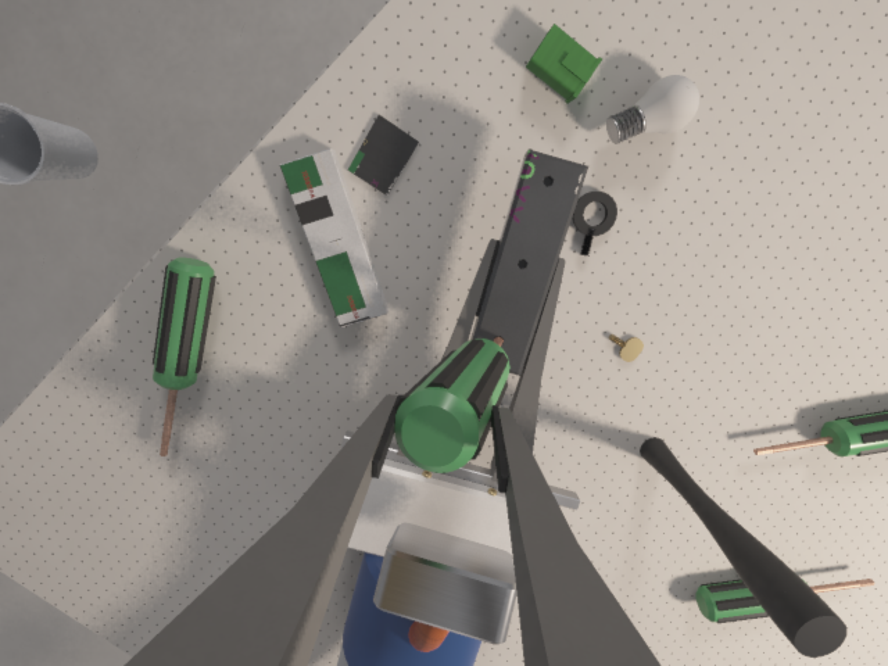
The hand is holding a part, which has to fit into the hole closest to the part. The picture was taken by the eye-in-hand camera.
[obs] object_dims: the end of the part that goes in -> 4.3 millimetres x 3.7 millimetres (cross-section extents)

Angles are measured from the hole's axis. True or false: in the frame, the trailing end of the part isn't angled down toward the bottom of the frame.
True

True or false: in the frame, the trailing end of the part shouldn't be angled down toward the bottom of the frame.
False

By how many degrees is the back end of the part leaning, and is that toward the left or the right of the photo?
11°, toward the left.

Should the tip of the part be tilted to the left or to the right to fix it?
The tip should be tilted to the left.

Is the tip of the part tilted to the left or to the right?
The tip is tilted to the right.
